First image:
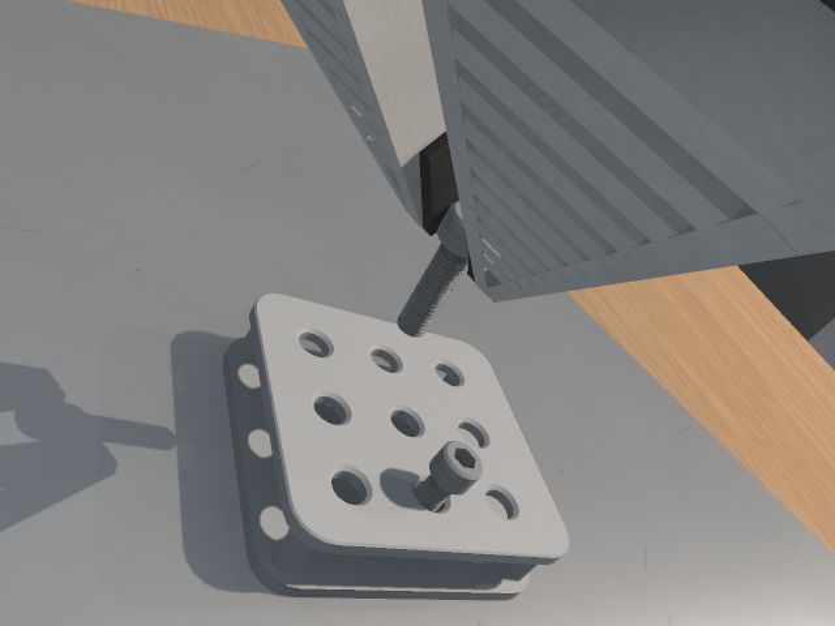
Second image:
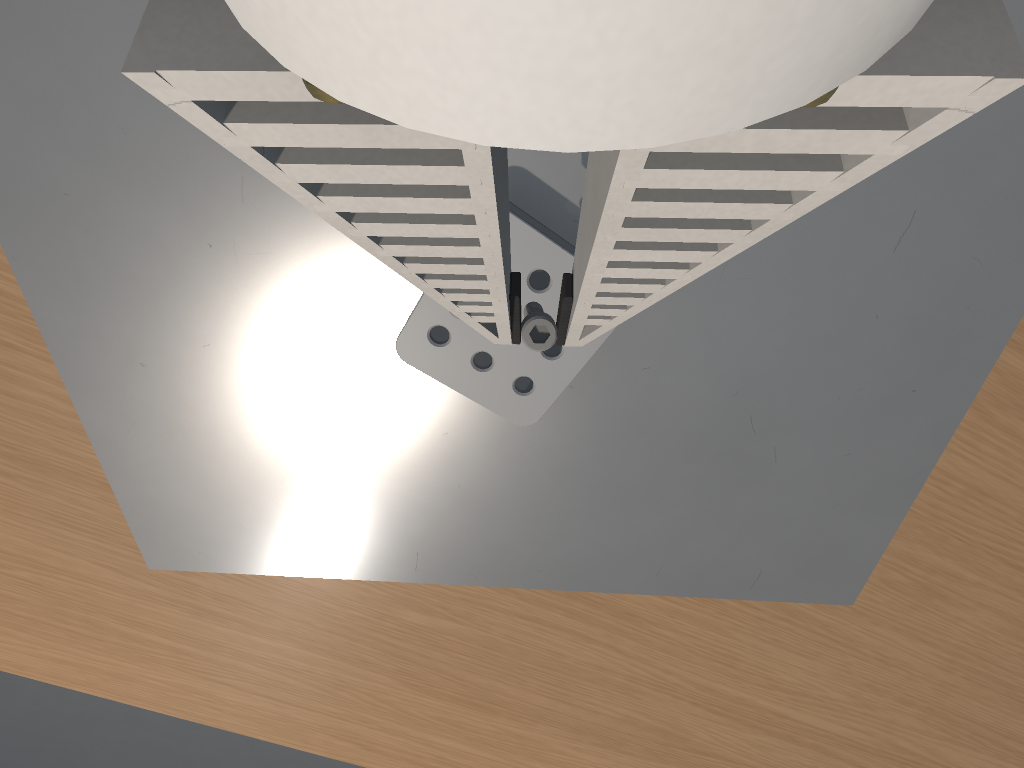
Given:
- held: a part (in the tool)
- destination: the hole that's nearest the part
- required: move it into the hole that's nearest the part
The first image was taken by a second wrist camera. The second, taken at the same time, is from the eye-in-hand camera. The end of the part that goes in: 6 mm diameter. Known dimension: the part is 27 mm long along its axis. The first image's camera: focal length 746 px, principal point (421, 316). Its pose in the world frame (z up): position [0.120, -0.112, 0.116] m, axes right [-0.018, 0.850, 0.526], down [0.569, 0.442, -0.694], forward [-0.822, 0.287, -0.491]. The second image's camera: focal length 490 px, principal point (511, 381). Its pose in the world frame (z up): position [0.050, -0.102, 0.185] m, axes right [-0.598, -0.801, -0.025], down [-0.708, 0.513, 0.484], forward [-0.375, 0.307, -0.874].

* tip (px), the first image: (410, 326)
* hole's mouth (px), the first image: (331, 407)
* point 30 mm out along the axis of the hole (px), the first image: (407, 305)
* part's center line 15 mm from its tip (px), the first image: (445, 268)
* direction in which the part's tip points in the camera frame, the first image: [-0.41, 0.69, 0.59]
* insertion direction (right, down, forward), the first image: [-0.53, 0.69, 0.49]
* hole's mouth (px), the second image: (539, 280)
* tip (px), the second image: (533, 310)
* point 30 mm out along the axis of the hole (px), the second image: (542, 311)
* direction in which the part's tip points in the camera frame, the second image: [-0.02, -0.35, 0.94]
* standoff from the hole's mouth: 27 mm
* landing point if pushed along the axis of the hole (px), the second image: (532, 283)
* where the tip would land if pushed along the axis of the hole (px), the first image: (343, 415)
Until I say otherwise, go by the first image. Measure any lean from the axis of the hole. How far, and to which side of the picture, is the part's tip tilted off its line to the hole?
5° to the right
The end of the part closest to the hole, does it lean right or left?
It leans right.
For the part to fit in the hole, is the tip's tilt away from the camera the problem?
Yes
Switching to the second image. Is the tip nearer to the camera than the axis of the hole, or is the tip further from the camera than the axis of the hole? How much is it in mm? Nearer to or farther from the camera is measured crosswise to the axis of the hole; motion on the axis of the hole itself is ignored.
1 mm further
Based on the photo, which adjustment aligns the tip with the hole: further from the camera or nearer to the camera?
nearer
